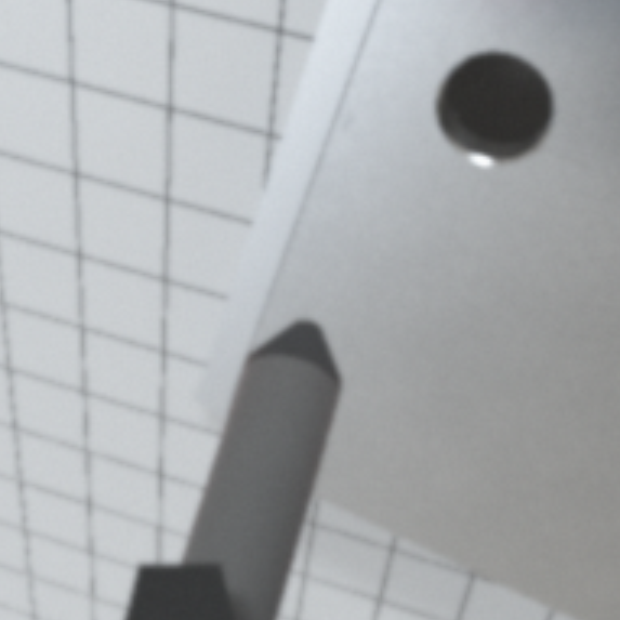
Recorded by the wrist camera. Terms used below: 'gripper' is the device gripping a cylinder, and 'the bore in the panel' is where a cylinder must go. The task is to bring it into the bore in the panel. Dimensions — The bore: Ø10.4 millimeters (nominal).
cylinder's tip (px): (307, 330)
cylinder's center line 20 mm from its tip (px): (245, 534)
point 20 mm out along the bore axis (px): (435, 236)
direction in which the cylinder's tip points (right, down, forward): [0.27, -0.86, 0.43]
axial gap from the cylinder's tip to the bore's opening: 30.5 mm
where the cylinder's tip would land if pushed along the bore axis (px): (411, 131)
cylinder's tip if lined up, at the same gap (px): (399, 314)

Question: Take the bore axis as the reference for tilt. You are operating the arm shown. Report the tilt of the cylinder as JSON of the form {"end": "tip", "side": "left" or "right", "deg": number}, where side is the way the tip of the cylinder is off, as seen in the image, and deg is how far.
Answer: {"end": "tip", "side": "left", "deg": 8}

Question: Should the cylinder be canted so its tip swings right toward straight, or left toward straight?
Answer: Right

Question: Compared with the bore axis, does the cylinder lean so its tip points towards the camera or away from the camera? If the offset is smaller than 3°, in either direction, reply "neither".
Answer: towards

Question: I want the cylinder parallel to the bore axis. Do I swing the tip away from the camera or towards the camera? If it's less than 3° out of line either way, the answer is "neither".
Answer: away

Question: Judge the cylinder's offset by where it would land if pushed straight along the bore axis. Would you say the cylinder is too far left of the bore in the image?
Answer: Yes

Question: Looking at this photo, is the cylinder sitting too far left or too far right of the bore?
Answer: It's sitting too far left.

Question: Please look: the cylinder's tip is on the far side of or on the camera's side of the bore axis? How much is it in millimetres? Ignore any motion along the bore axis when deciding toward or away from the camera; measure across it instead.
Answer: far side, 5.7 mm

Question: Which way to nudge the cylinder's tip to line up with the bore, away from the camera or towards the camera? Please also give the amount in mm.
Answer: towards, 5.7 mm
